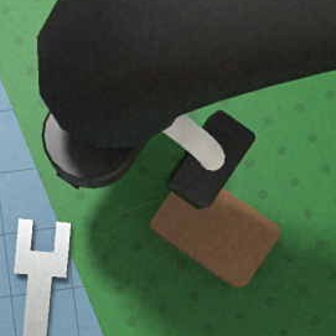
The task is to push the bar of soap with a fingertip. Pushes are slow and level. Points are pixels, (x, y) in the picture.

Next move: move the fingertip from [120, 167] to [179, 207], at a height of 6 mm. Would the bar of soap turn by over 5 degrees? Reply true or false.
false
